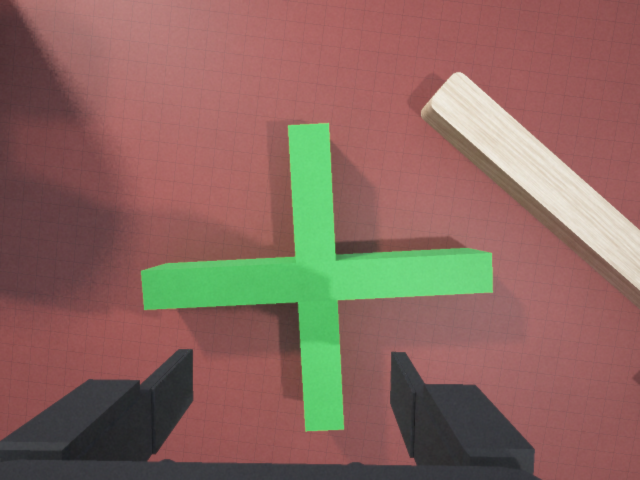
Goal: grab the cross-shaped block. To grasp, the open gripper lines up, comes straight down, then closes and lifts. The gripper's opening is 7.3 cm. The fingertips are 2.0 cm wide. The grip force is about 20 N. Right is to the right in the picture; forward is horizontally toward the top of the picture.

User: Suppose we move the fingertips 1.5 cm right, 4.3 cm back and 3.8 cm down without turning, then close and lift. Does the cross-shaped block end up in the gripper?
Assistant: No.
